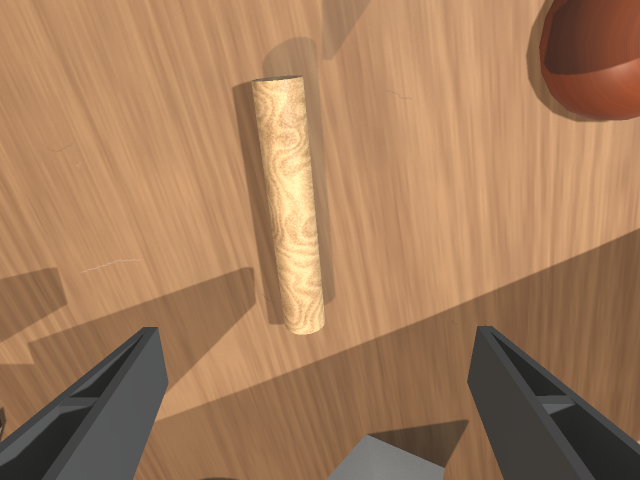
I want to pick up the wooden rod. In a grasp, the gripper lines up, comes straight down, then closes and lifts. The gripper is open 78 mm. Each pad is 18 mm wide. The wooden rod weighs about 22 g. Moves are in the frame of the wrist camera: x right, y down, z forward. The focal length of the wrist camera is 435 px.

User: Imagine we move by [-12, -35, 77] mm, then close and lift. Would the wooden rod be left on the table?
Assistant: Yes

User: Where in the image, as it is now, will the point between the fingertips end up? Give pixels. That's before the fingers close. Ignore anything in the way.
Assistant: [291, 227]

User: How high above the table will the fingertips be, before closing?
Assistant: 19 mm
